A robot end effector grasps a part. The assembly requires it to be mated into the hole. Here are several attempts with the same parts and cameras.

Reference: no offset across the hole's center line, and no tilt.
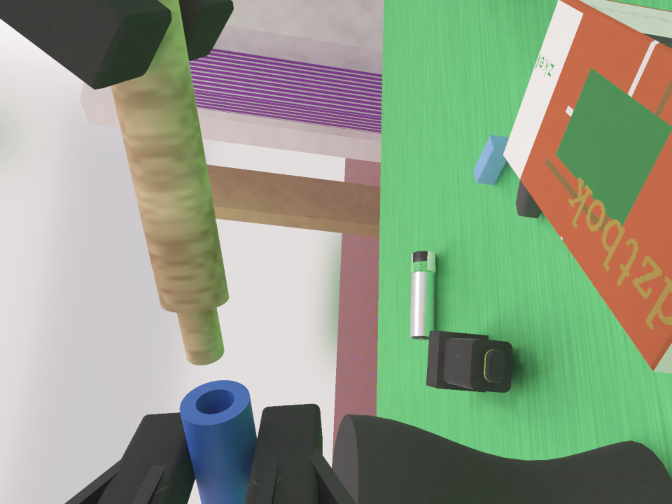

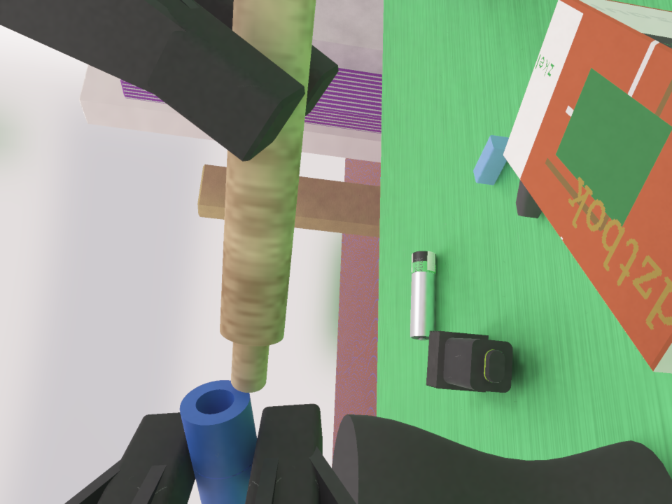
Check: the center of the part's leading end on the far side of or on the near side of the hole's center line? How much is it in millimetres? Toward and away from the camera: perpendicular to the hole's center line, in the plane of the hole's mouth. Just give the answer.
2.0 mm to the far side
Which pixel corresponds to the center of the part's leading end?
(248, 382)
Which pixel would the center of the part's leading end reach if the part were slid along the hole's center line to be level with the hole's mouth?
(249, 385)

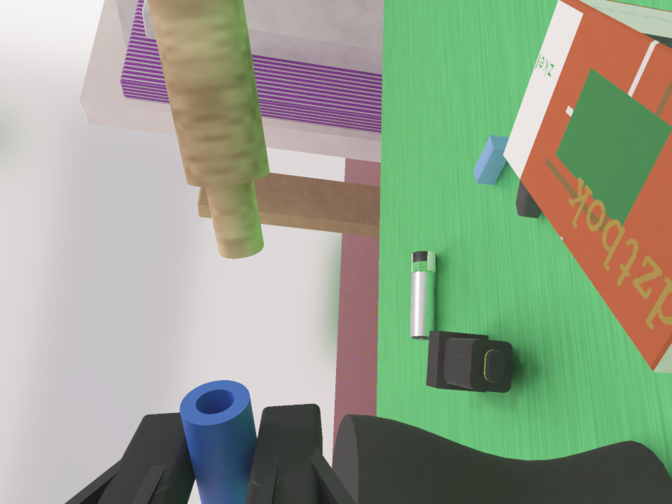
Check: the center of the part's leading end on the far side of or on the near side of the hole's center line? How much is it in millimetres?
8.9 mm to the near side
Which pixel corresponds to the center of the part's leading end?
(241, 249)
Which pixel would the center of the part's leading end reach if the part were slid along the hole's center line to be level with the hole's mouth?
(269, 430)
